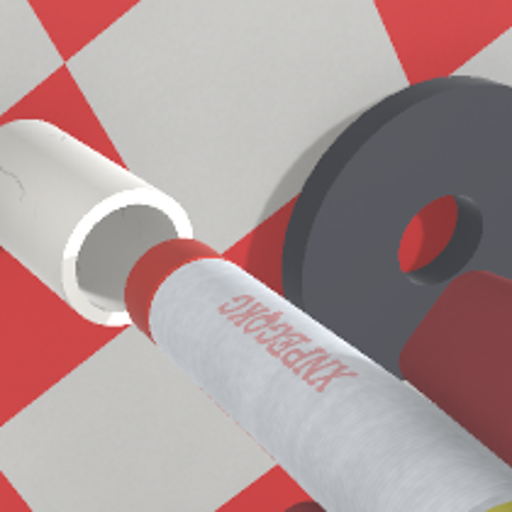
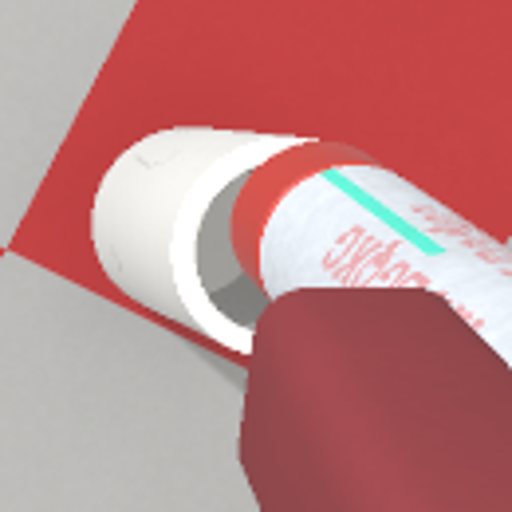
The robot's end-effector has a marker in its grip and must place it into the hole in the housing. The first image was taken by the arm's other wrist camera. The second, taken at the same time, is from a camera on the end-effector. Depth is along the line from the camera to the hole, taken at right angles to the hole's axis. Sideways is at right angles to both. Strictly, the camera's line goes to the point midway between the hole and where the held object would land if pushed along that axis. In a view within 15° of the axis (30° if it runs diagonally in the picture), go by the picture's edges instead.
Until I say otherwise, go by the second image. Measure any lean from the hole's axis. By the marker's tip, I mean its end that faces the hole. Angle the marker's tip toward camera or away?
away
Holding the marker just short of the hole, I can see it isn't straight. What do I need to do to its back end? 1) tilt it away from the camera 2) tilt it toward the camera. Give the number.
2
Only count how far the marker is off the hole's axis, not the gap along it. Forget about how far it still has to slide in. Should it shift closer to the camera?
No
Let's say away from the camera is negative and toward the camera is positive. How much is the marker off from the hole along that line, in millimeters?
+0.7 mm
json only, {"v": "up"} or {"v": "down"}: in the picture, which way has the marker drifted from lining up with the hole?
{"v": "up"}
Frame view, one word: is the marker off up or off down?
up
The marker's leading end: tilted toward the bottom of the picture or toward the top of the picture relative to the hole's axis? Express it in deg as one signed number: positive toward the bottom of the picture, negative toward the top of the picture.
-9
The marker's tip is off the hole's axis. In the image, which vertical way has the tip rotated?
Up
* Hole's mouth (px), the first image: [128, 259]
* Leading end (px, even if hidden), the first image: [171, 286]
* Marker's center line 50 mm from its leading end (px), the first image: [396, 472]
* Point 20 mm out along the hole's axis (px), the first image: [216, 324]
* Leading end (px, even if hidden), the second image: [309, 219]
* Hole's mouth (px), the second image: [283, 248]
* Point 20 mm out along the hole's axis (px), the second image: [367, 272]
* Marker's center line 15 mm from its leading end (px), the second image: [373, 272]
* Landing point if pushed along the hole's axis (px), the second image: [284, 213]
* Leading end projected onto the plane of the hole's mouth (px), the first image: [145, 267]
